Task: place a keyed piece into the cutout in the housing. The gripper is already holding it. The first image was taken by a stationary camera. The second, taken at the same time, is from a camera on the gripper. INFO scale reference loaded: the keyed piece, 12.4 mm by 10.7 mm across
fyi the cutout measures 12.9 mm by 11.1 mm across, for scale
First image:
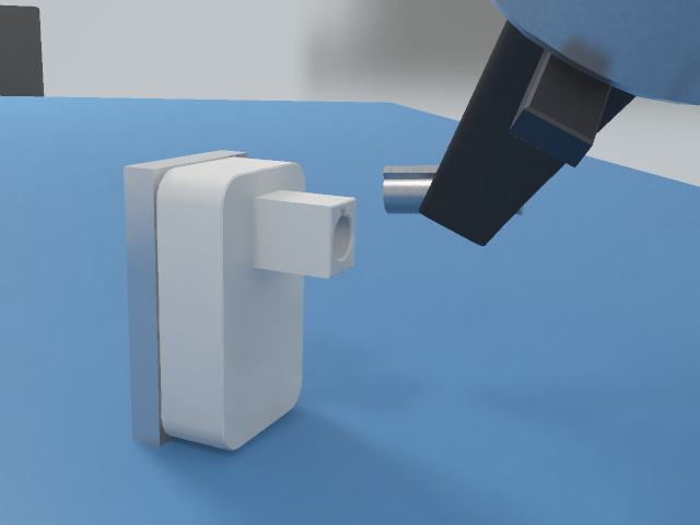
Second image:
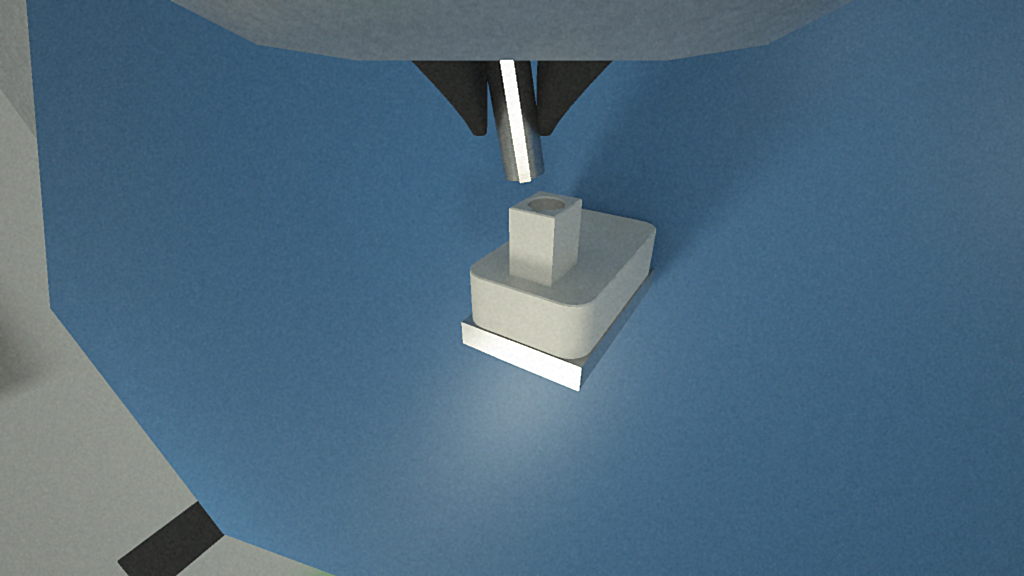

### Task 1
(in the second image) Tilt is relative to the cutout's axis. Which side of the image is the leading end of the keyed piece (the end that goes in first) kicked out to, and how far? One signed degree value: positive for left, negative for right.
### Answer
-10°
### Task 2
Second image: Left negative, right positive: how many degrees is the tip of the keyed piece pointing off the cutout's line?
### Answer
10°
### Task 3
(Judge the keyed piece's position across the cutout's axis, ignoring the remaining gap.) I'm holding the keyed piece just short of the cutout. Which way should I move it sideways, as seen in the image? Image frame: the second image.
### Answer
Right.
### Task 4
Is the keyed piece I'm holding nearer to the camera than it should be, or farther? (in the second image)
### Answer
It's nearer than it should be.
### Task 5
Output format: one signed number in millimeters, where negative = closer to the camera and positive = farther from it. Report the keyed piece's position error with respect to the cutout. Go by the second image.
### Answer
-11
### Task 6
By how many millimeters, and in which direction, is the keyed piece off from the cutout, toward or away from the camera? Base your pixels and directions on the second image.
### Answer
11 mm toward the camera
